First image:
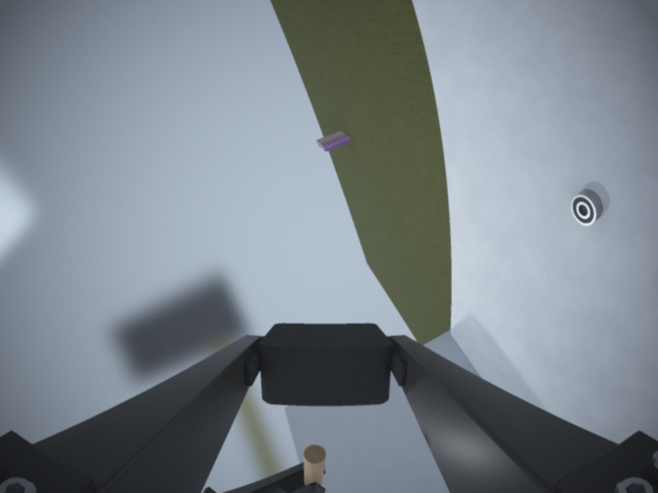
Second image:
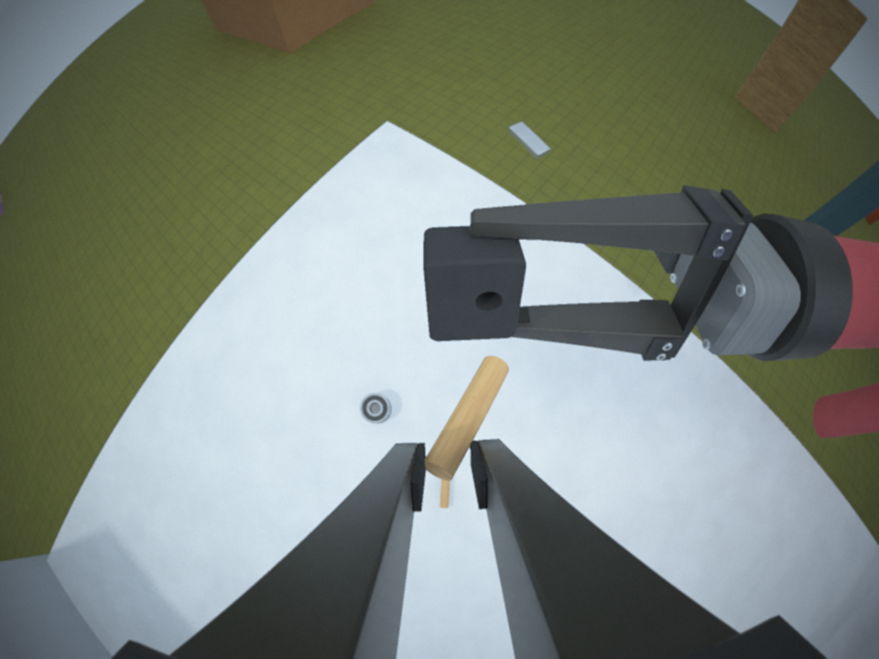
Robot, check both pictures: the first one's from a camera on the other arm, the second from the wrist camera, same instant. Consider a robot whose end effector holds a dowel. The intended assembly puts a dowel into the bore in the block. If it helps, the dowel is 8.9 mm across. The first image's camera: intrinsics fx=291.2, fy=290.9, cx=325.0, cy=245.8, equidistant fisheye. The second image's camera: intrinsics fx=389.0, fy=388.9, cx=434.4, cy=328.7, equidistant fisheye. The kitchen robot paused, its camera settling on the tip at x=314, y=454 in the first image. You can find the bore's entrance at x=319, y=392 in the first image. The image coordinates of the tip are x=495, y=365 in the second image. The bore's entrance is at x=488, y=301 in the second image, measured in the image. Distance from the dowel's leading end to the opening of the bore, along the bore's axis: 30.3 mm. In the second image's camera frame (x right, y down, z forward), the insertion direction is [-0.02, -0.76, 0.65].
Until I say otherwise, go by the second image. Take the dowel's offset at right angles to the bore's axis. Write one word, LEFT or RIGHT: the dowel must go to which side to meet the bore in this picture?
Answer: RIGHT

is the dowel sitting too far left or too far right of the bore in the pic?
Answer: too far left

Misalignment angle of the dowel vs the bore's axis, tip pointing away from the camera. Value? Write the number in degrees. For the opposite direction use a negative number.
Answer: +8

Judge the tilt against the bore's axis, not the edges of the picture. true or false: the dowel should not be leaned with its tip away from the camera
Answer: true

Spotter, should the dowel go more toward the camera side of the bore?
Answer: No

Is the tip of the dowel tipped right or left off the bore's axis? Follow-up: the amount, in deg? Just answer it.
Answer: Right, 28°

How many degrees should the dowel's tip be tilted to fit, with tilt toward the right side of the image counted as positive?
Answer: -28°

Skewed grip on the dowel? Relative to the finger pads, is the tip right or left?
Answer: Right
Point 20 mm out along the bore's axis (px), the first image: x=320, y=436
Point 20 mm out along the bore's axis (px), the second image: x=495, y=344
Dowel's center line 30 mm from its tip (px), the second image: x=453, y=443
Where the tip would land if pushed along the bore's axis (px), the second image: x=485, y=297
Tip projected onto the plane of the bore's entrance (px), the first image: x=313, y=390

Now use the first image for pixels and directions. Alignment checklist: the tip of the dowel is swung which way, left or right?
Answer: right

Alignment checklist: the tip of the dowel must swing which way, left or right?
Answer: left
